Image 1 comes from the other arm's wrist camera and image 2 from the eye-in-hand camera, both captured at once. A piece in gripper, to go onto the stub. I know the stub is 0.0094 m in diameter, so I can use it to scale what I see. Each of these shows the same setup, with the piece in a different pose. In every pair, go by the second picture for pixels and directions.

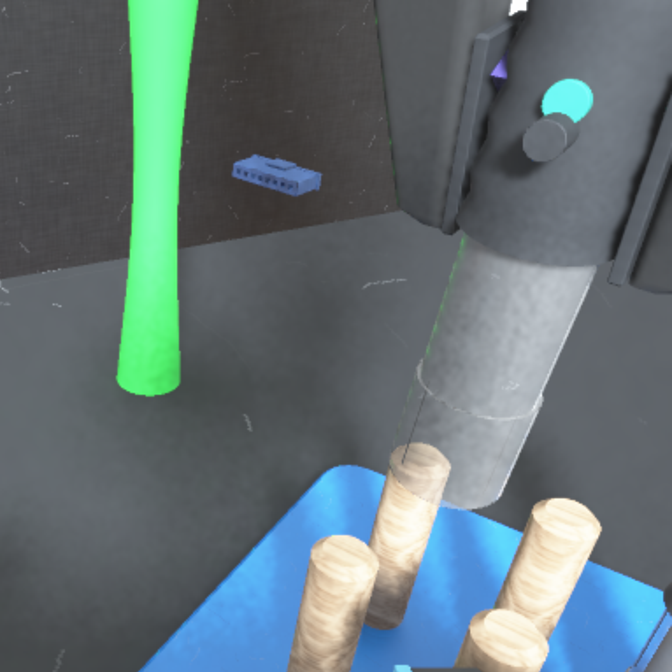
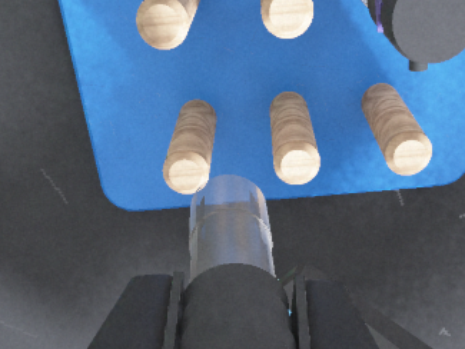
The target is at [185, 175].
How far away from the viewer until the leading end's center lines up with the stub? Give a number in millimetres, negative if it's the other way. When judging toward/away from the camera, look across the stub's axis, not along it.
2.6
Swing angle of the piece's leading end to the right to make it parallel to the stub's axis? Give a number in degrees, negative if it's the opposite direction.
3
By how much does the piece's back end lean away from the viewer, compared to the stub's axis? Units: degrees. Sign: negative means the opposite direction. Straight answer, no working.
1
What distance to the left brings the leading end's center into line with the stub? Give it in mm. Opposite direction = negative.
8.9
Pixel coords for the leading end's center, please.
[228, 209]
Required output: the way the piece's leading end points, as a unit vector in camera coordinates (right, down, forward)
[-0.08, -0.56, 0.82]

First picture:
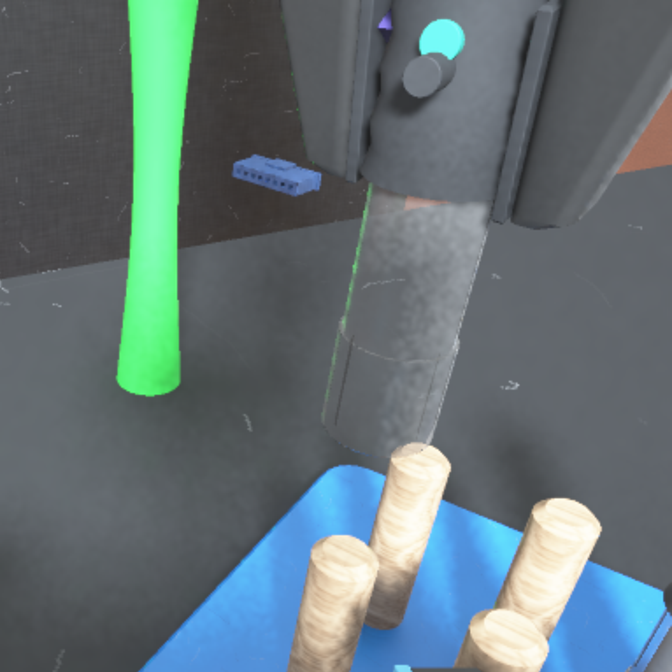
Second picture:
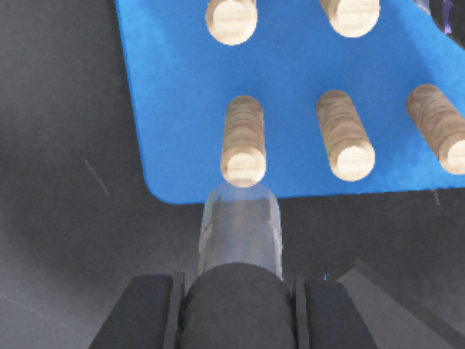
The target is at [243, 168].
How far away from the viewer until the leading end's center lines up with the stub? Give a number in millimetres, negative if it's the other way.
0.0
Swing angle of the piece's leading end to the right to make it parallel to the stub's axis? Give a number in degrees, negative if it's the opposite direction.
0
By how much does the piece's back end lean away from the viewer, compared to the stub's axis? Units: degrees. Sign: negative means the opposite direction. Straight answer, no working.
0
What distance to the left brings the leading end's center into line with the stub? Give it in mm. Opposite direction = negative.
0.0
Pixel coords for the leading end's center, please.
[241, 213]
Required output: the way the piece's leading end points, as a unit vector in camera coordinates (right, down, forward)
[-0.02, -0.54, 0.84]

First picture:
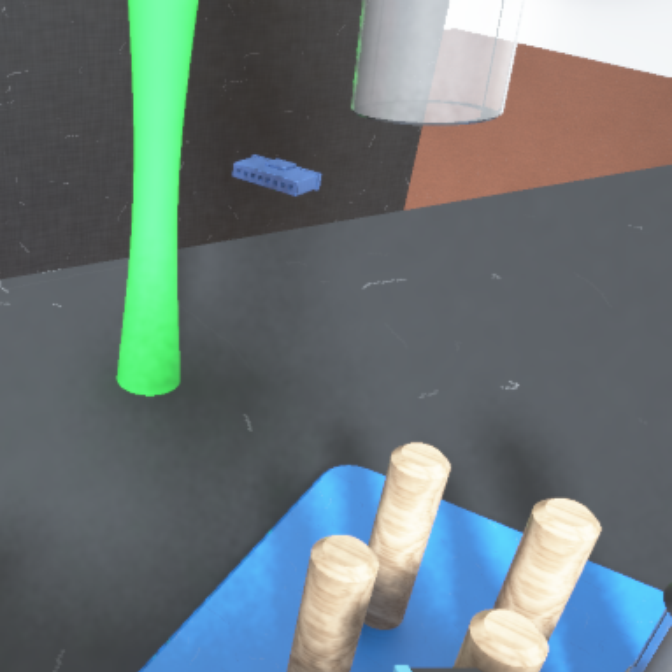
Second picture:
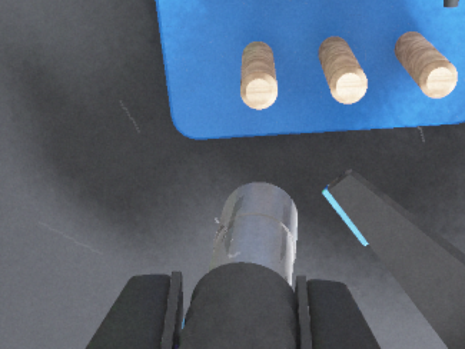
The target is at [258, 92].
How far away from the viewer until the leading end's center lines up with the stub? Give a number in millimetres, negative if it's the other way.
-5.7
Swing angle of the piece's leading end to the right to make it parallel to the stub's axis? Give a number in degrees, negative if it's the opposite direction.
-5
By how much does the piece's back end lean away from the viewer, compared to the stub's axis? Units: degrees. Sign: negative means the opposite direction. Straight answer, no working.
-1
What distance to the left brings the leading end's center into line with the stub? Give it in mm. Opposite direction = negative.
-0.5
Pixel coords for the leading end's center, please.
[260, 217]
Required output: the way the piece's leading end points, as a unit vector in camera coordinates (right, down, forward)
[0.06, -0.52, 0.85]
